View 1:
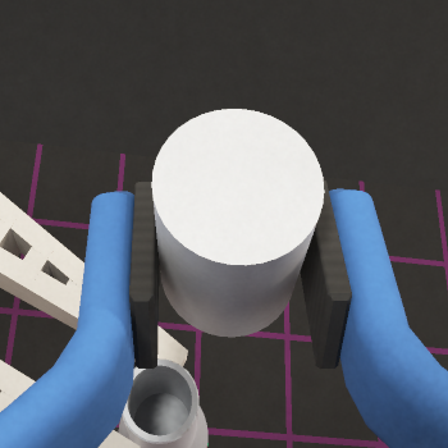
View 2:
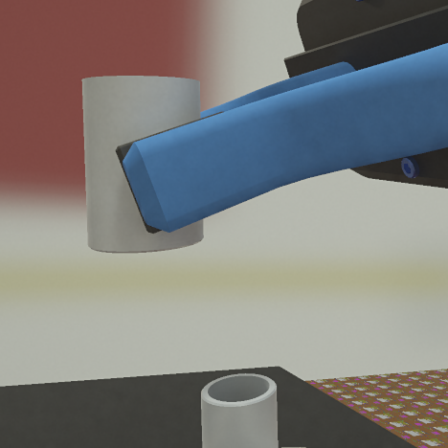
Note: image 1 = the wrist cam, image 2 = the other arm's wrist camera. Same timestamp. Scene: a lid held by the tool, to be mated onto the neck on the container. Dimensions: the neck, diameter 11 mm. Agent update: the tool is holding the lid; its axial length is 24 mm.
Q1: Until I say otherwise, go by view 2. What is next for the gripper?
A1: Shift the lid 12.5 mm right and 6.2 mm to the near side. Then slide it straight on.
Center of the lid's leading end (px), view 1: (227, 268)
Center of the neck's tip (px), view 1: (159, 399)
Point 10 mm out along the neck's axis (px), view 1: (157, 383)
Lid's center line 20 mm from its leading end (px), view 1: (235, 200)
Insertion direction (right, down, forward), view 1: [0.03, 0.57, 0.82]
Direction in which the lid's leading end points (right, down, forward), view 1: [0.04, 0.57, 0.82]
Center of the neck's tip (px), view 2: (239, 388)
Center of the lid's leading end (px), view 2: (147, 242)
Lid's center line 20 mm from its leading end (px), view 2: (143, 109)
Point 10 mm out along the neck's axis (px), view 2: (237, 321)
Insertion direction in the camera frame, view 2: [0.02, 1.00, 0.04]
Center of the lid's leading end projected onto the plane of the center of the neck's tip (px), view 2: (152, 382)
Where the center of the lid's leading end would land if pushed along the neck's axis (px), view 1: (219, 319)
